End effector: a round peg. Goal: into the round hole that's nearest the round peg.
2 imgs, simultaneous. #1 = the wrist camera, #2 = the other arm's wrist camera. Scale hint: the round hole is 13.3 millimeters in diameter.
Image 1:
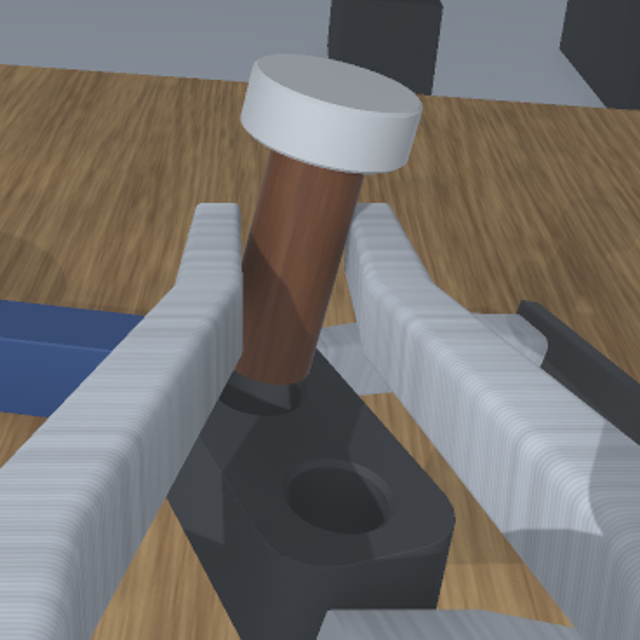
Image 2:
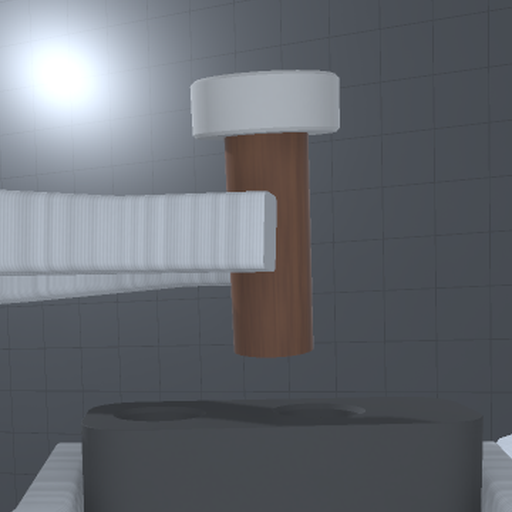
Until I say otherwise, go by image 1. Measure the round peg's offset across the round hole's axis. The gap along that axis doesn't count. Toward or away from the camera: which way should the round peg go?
Away from the camera
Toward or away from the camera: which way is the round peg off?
Toward the camera
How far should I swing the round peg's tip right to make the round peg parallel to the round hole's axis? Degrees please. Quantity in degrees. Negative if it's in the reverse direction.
6
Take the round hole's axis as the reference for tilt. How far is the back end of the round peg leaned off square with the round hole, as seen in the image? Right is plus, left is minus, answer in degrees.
6°
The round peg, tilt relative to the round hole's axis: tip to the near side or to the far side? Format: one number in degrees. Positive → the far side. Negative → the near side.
-1
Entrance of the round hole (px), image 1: (258, 386)
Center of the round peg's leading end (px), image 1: (265, 358)
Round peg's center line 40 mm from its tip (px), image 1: (335, 95)
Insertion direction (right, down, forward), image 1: [-0.11, 0.94, 0.32]
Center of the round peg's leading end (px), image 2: (273, 349)
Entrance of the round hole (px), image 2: (318, 410)
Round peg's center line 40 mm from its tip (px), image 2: (264, 92)
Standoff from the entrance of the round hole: 9.7 mm
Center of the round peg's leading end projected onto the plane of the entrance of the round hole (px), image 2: (273, 407)
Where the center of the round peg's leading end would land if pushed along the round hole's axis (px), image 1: (257, 416)
